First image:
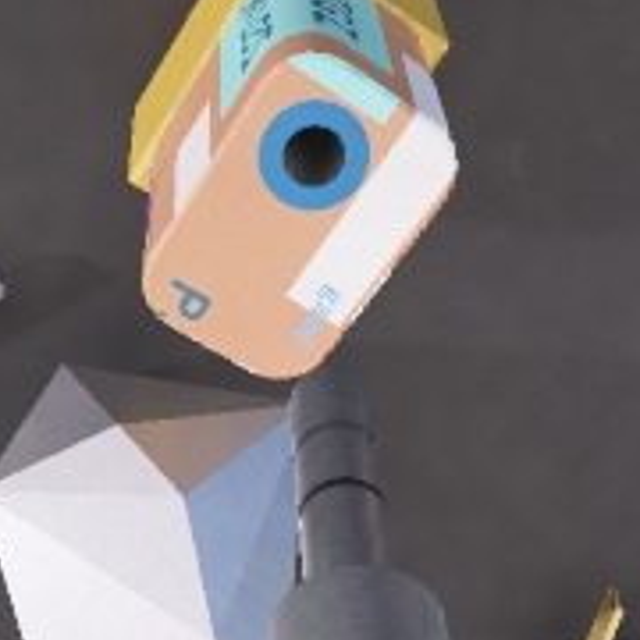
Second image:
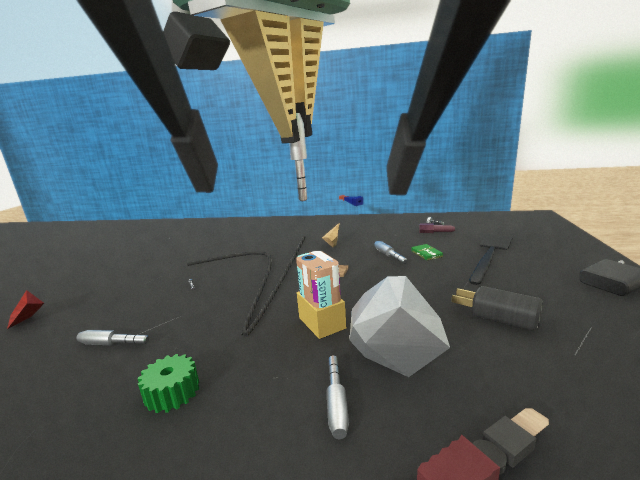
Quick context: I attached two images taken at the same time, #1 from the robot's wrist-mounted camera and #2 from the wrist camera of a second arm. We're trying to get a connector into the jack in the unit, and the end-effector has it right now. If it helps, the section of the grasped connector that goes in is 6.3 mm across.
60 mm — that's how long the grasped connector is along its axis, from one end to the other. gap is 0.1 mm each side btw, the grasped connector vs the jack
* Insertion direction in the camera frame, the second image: [0.07, 0.93, 0.35]
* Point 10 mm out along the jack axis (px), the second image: (307, 245)
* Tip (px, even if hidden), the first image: (329, 395)
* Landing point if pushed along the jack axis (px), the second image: (308, 258)
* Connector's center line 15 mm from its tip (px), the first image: (341, 502)
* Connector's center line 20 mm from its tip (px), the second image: (300, 173)
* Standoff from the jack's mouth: 45.8 mm
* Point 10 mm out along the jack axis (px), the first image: (319, 198)
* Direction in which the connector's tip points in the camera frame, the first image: [-0.02, -0.67, 0.74]
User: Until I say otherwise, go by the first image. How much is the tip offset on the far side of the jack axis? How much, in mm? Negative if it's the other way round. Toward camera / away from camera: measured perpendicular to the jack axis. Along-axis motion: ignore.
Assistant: +0.3
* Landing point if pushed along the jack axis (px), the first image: (302, 161)
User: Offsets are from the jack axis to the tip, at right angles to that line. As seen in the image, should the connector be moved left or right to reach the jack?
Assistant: Right
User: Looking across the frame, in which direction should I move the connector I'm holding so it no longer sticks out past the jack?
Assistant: To the right.
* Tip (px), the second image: (303, 200)
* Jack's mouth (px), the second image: (308, 257)
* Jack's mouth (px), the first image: (313, 156)
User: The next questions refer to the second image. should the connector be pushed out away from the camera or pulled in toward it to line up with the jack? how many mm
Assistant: pushed out away from the camera, 1.3 mm
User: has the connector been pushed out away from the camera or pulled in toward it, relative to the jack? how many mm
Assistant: pulled in toward the camera, 1.3 mm
